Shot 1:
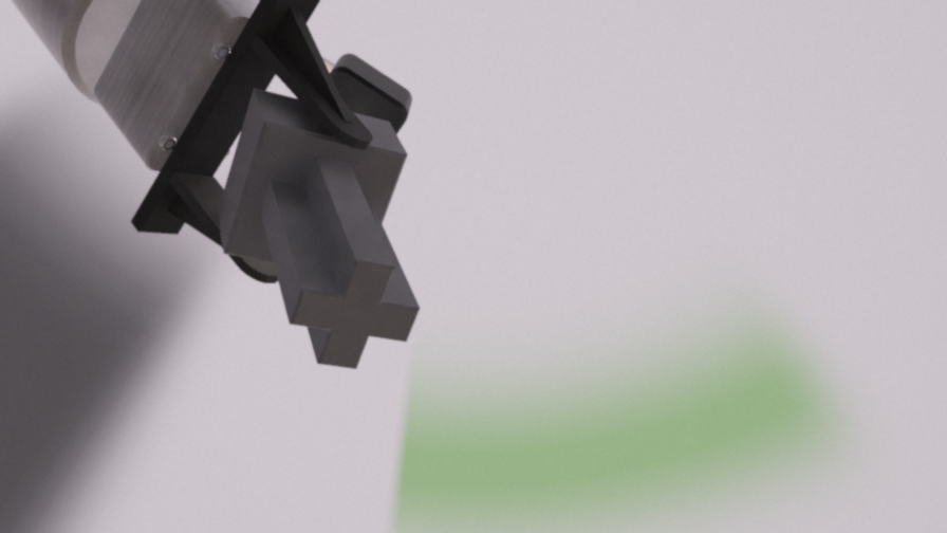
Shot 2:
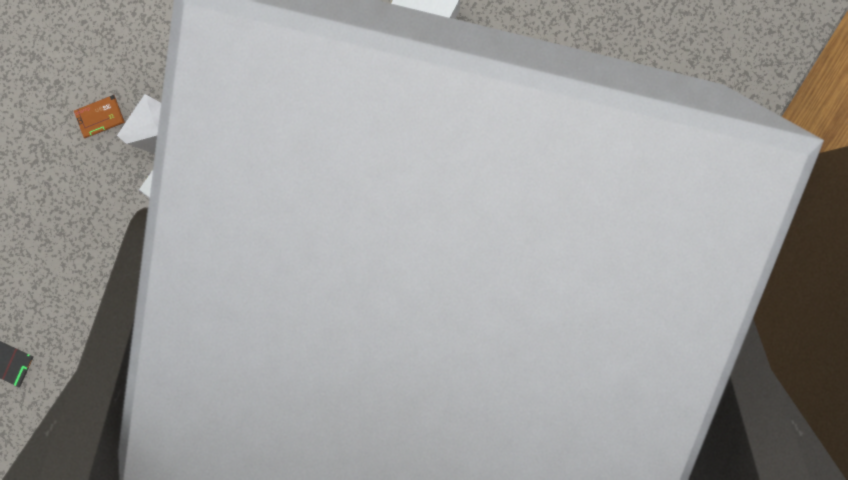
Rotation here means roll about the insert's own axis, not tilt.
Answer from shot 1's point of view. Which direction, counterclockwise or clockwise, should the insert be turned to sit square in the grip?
clockwise
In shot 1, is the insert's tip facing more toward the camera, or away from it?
toward
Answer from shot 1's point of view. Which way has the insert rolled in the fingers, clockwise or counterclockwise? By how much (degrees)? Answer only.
13.0° counterclockwise
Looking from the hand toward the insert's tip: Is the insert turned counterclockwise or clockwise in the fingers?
clockwise
